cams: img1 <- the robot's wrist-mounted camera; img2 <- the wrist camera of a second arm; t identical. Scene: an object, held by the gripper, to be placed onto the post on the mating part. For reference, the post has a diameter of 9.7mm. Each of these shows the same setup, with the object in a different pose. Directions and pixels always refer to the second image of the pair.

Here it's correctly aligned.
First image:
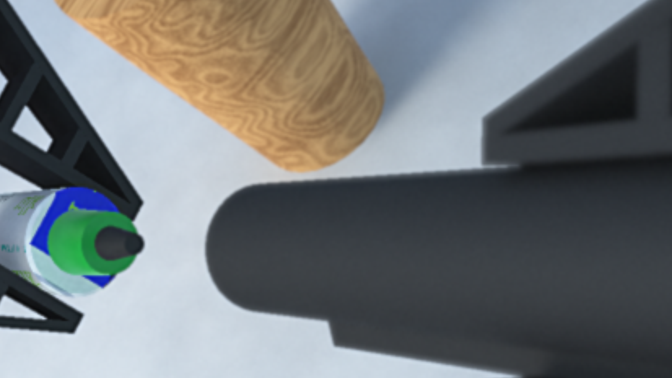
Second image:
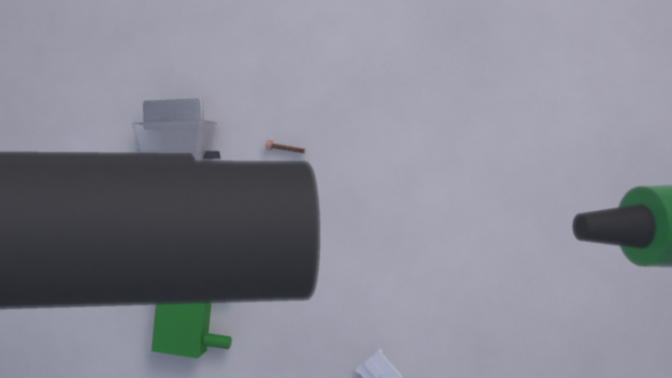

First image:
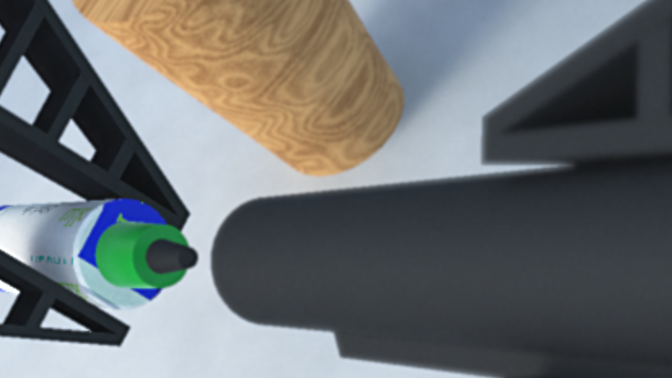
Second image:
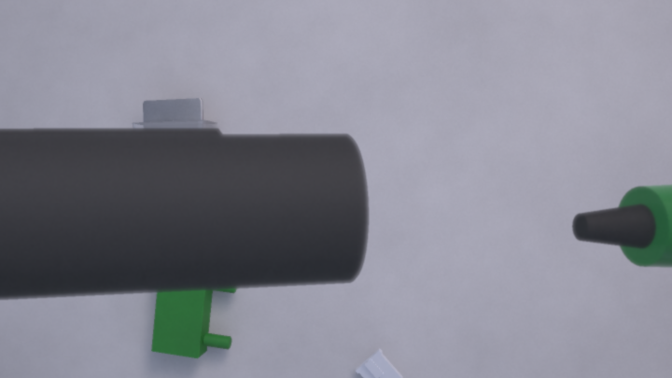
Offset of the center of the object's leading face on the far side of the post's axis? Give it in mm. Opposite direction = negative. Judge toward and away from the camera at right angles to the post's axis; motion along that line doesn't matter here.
-4.9
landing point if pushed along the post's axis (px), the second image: (607, 206)
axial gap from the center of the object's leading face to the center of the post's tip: 26.2 mm

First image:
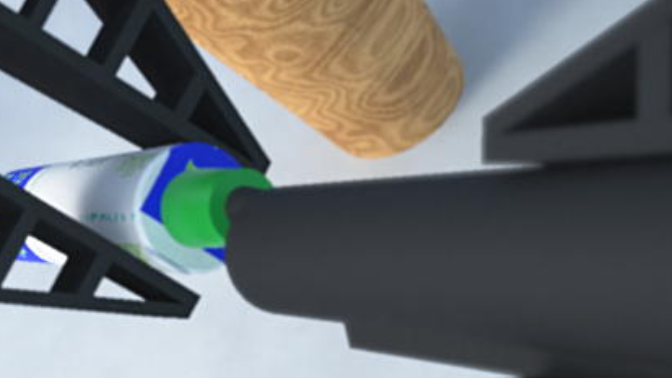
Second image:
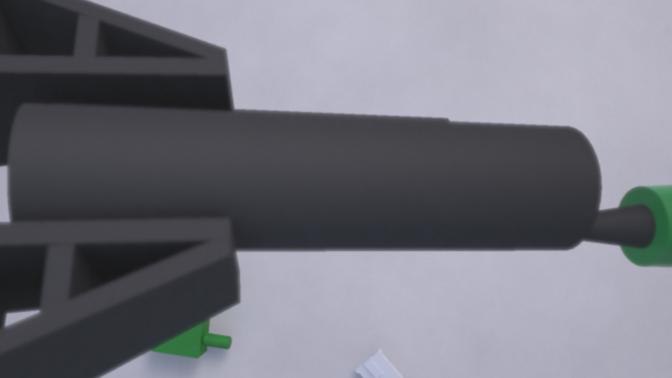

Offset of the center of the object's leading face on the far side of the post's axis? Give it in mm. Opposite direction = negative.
2.3
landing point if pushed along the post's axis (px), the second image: (567, 188)
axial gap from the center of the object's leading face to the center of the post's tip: 0.4 mm

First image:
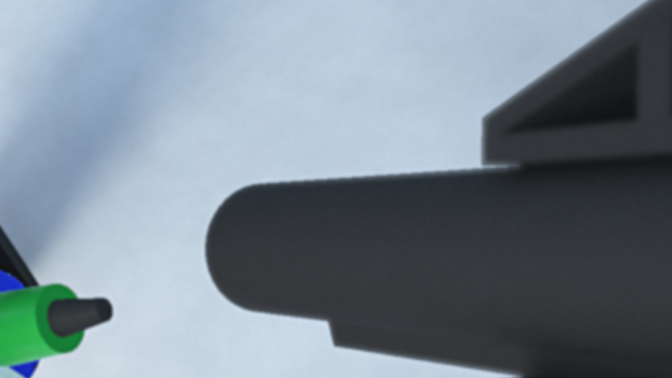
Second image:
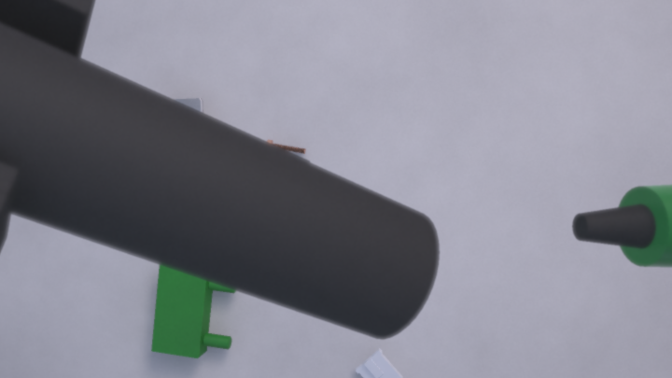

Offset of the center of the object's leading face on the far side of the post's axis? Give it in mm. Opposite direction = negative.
1.5
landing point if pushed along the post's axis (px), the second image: (574, 270)
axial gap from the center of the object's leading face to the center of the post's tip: 19.8 mm

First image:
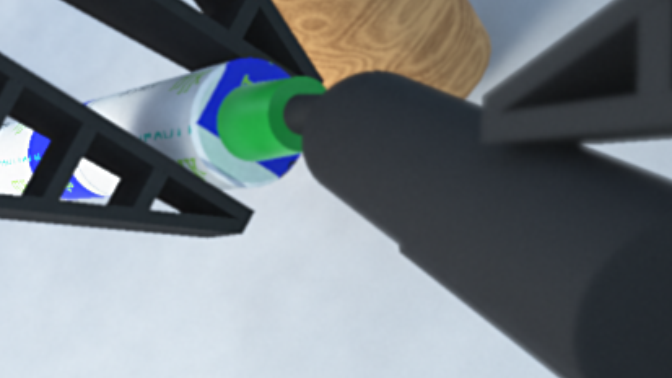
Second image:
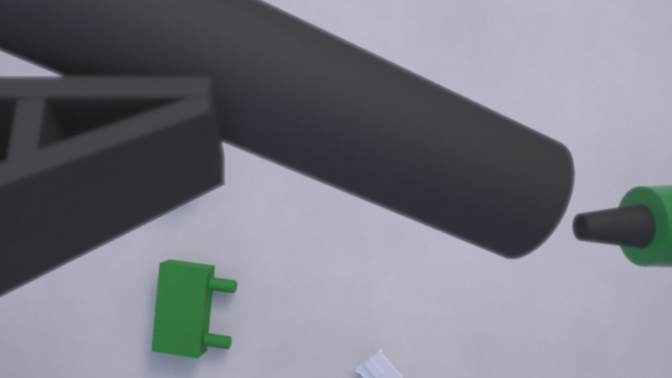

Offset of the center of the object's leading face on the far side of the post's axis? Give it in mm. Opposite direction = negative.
1.6
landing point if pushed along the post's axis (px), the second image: (570, 200)
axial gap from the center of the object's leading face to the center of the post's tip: 4.7 mm

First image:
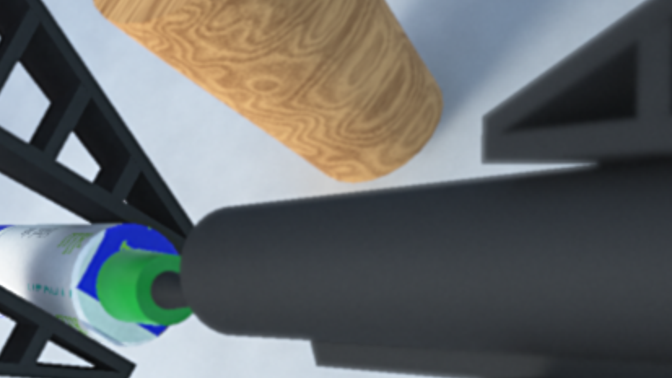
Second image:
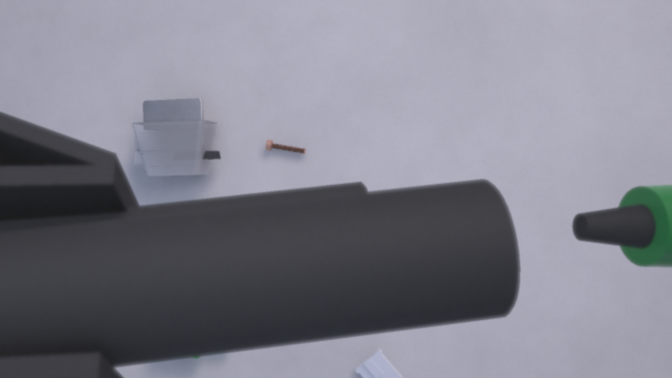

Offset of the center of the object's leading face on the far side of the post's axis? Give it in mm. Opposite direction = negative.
-3.0
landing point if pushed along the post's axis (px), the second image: (597, 245)
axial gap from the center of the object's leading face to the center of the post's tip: 11.3 mm
